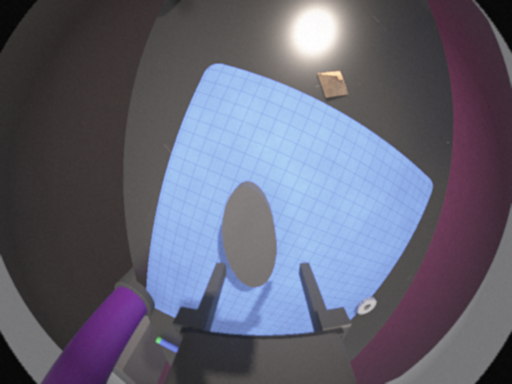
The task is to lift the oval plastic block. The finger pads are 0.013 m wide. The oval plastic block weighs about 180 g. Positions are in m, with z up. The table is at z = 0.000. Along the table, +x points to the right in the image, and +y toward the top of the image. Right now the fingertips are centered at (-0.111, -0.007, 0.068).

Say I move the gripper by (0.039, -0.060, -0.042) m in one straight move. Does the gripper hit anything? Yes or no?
Yes

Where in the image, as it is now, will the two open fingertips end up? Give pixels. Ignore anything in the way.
(266, 286) and (317, 283)

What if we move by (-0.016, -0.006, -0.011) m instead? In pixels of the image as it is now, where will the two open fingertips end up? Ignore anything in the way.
(213, 264) and (280, 265)

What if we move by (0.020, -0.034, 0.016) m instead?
(246, 305) and (316, 302)
